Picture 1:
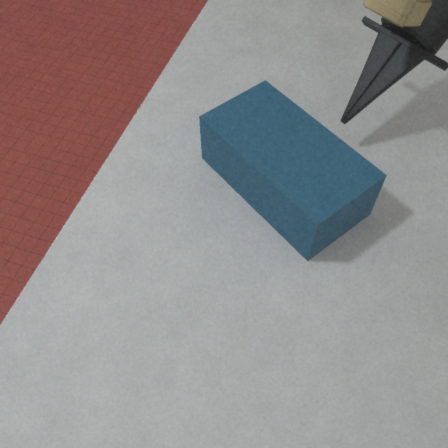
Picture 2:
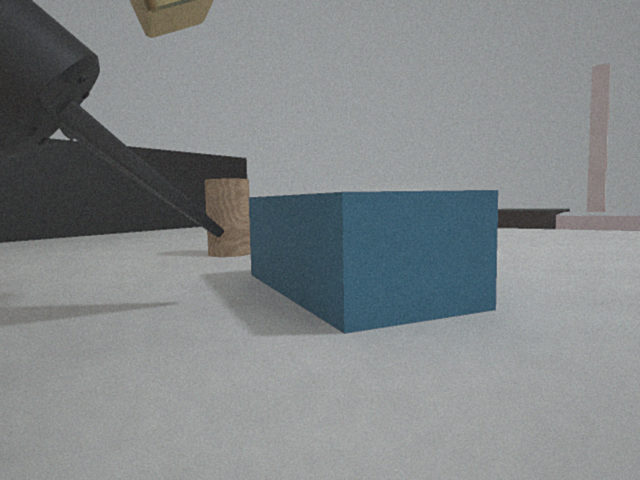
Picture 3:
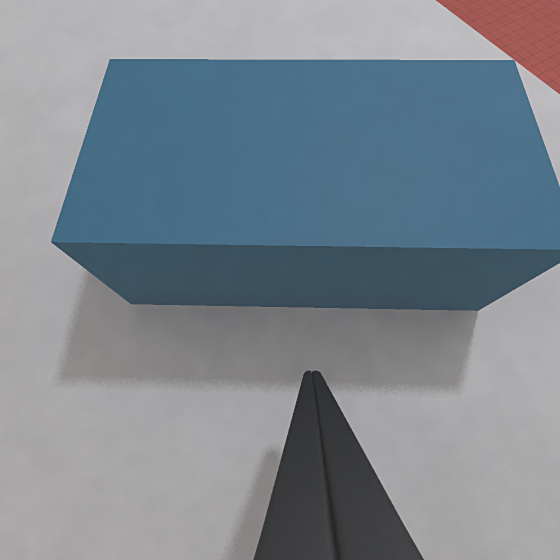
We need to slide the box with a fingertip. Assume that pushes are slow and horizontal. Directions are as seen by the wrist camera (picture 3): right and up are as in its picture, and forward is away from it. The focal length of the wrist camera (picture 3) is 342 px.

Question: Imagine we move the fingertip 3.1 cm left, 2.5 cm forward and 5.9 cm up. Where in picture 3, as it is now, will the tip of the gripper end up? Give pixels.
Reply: (235, 222)

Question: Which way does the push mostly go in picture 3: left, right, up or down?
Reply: up

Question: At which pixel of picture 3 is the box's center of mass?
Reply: (305, 192)

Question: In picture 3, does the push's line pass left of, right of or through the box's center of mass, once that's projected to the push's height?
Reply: Left of it

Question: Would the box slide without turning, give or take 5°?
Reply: No.

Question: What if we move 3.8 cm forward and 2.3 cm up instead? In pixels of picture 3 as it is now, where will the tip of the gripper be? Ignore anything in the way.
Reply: (304, 304)

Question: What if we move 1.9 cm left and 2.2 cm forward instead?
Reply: (260, 361)

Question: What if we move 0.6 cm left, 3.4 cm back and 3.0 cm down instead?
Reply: (302, 528)
